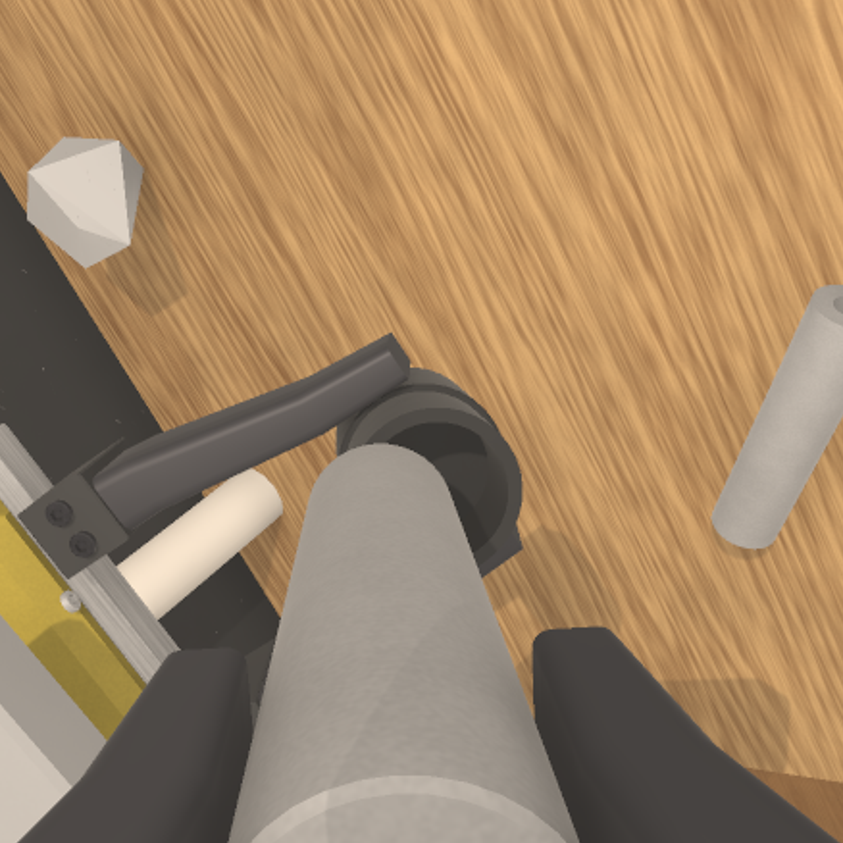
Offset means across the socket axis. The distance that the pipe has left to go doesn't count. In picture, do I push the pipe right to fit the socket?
Yes

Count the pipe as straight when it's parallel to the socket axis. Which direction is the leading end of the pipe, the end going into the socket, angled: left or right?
right

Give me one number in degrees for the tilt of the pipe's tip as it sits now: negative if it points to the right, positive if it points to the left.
-2°

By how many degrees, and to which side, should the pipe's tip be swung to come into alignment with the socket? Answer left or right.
2 degrees, left
